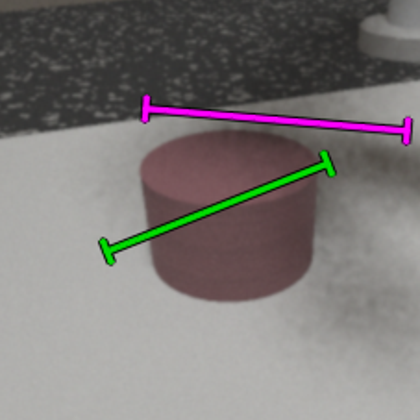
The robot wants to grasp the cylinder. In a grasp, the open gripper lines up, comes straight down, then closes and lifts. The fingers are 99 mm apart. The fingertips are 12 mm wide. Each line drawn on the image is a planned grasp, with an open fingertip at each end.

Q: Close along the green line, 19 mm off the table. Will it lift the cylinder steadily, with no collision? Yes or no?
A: Yes
